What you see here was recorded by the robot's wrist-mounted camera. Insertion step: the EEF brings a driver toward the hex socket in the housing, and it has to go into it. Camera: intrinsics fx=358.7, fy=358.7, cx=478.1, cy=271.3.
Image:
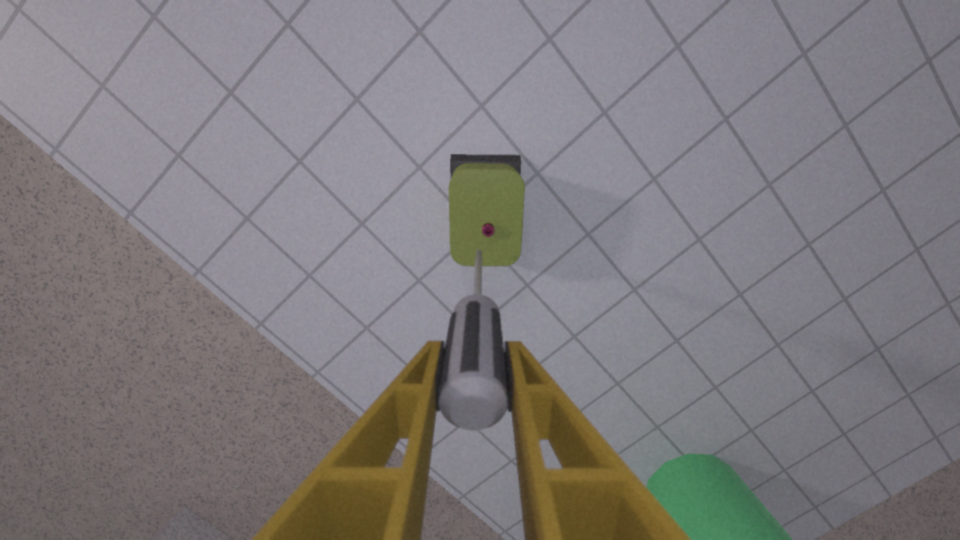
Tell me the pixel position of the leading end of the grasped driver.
(479, 251)

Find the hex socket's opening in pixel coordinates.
(488, 231)

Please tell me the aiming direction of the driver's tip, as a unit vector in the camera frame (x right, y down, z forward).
[0.01, -0.38, 0.92]

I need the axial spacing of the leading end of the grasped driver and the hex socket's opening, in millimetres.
4.3

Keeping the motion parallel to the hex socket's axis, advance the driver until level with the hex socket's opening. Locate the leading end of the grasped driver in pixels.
(479, 249)

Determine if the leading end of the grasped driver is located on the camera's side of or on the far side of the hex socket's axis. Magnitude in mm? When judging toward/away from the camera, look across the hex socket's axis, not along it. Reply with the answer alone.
10.2 mm to the far side

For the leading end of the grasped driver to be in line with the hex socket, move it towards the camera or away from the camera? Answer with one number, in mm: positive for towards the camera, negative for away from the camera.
10.2

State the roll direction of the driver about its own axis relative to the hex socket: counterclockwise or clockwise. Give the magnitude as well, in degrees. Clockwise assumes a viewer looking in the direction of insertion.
Hard to tell from this view: probably between 21° clockwise and 16° counterclockwise. A closer look or another angle would help.

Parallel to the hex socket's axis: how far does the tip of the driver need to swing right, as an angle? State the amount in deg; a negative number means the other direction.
-1

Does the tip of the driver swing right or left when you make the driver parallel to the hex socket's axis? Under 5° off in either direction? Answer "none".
none
